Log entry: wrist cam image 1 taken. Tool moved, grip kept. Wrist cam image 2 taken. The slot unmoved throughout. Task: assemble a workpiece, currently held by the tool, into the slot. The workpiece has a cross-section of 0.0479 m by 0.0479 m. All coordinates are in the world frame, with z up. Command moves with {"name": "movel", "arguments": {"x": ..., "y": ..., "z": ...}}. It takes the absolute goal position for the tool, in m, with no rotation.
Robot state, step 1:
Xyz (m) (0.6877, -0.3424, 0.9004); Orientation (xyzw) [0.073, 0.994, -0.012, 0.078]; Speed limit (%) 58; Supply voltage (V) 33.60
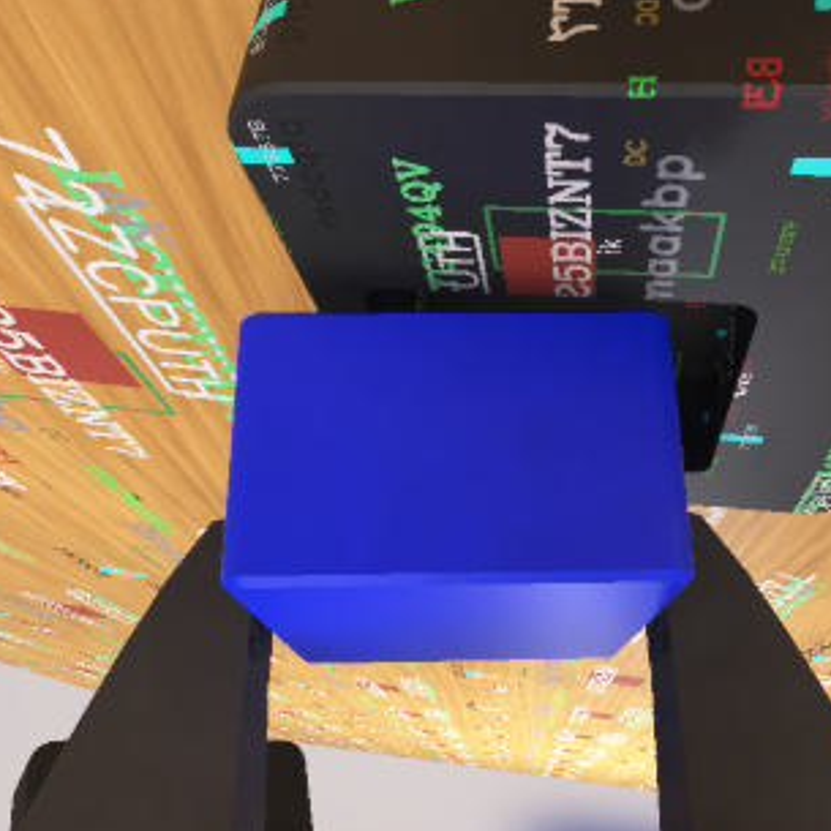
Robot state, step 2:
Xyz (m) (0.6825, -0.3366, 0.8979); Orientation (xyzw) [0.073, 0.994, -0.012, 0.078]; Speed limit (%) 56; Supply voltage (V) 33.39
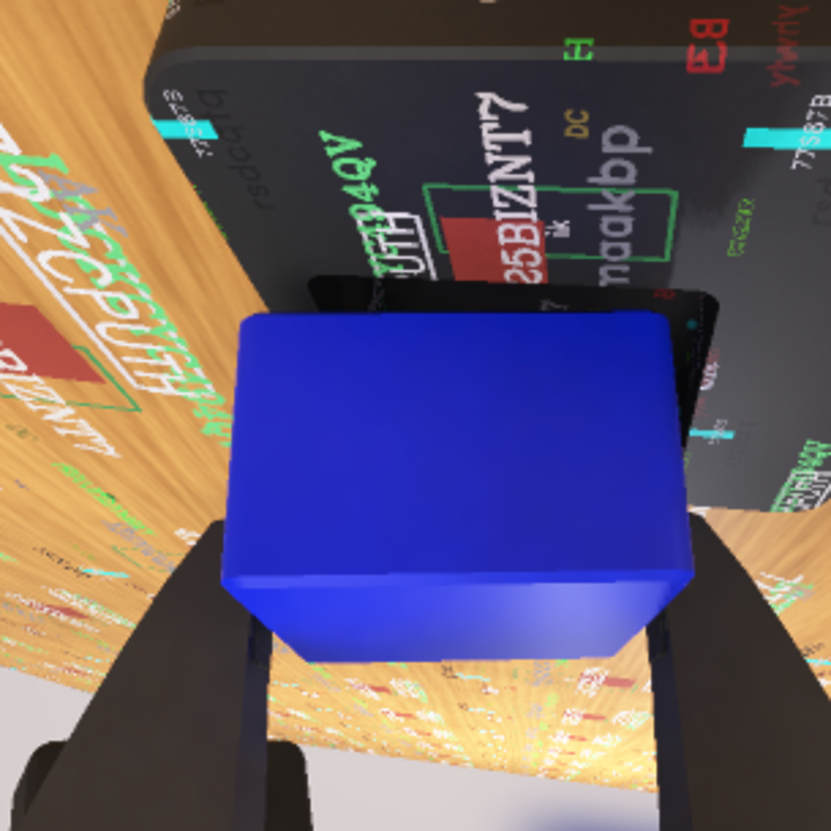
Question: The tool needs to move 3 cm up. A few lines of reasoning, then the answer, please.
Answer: Now at (0.6825, -0.3366, 0.8979)
Move by (0.0000, 0.0000, 0.0300)
x: 0.6825 + 0.0000 = 0.6825
y: -0.3366 + 0.0000 = -0.3366
z: 0.8979 + 0.0300 = 0.9279
Answer: {"name": "movel", "arguments": {"x": 0.6825, "y": -0.3366, "z": 0.9279}}
